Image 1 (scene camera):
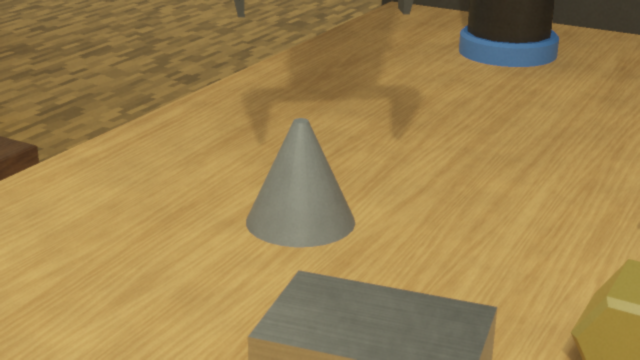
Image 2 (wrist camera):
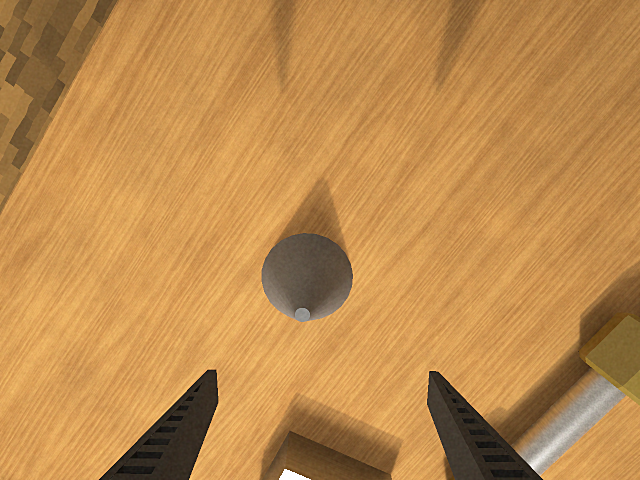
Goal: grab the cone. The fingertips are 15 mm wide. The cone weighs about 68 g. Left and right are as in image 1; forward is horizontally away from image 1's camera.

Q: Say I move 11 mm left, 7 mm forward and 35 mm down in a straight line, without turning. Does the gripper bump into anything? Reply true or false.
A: false
